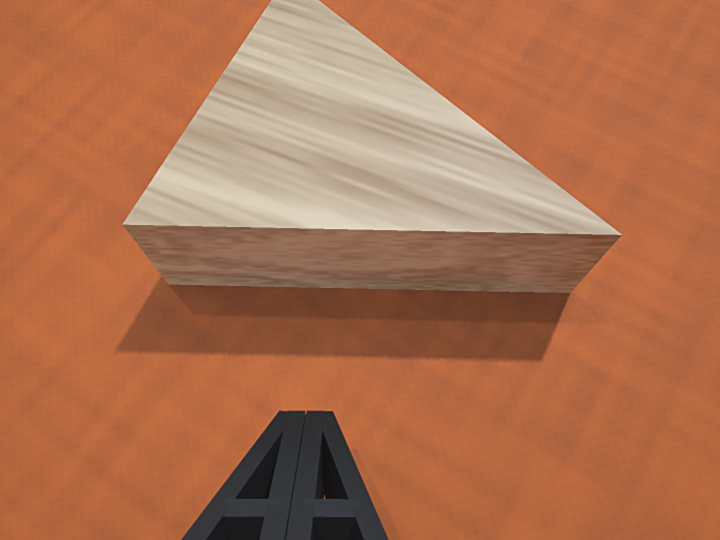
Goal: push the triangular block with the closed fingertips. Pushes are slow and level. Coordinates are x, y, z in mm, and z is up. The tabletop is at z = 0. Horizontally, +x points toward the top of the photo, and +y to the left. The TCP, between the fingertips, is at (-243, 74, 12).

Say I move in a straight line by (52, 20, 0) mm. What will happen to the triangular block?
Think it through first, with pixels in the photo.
The push goes from (307, 440) to (225, 205).
In the photo, it goes mostly up.
The center of mass is at (341, 173). Projected to the push's height, it's at (341, 179).
The push's line passes left of the center of mass.
Pushing up, left of the center of mass, turns it clockwise.
Answer: It slides, and turns clockwise by about 25° (seen from above).
